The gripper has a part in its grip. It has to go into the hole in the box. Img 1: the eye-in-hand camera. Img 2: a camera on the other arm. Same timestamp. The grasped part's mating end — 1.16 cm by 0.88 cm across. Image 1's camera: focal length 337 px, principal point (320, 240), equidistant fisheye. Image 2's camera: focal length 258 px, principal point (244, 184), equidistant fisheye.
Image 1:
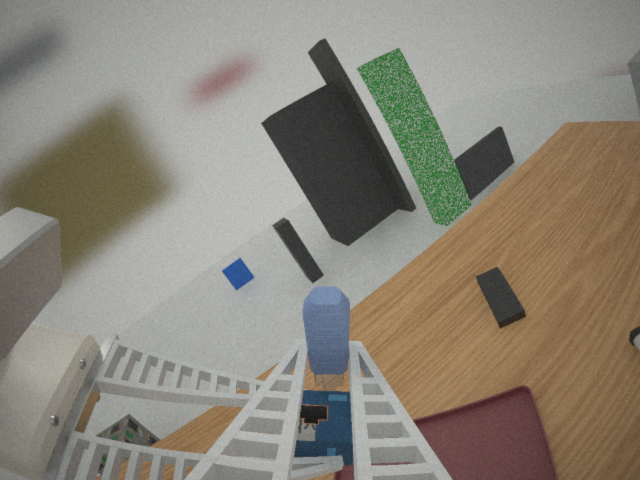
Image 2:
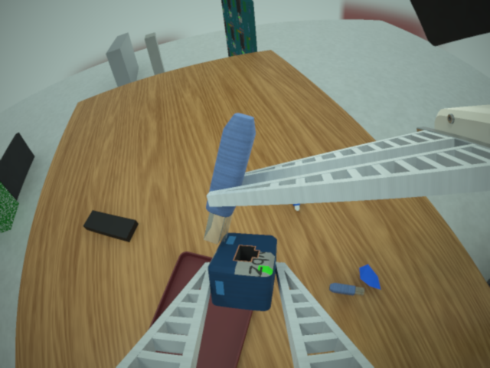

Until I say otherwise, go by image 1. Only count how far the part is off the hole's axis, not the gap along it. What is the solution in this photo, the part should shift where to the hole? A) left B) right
A
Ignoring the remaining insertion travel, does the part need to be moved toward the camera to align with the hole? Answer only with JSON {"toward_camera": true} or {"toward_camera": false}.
{"toward_camera": true}
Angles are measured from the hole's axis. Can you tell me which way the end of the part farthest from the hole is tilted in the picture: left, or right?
Left
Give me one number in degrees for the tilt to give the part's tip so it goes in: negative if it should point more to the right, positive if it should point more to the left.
+2.9°
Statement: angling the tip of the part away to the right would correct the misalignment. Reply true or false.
false
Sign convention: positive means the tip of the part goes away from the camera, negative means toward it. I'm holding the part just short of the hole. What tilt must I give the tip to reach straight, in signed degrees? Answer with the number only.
-16.2
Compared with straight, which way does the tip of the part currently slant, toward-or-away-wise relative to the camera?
Away from the camera
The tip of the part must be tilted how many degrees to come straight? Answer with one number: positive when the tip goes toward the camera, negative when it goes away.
+16.2°
